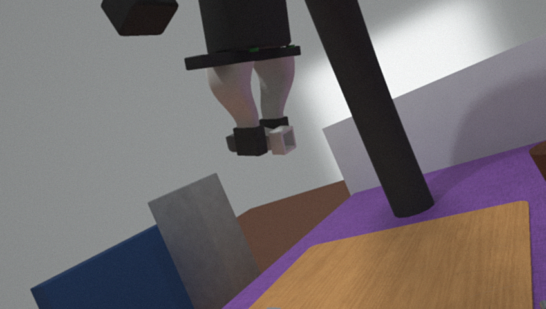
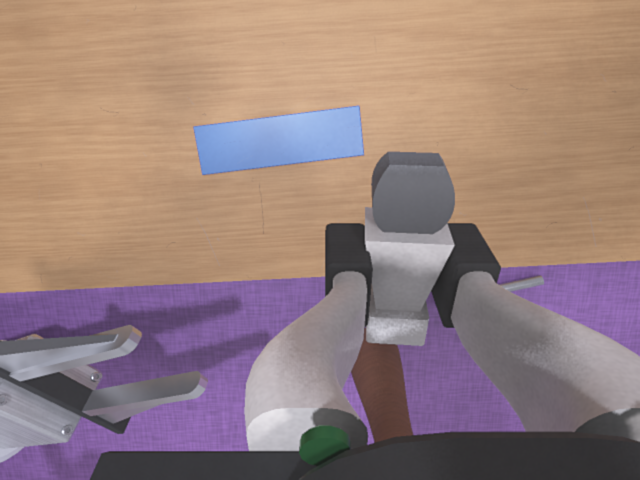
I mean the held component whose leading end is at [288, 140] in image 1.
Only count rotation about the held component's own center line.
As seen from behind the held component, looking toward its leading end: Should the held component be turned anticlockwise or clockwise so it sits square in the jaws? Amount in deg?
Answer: 5° anticlockwise
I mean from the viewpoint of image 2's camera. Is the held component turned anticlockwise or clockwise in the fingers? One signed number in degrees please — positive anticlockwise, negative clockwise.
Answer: -5
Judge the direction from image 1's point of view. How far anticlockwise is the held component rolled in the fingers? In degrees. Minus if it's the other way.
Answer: 5
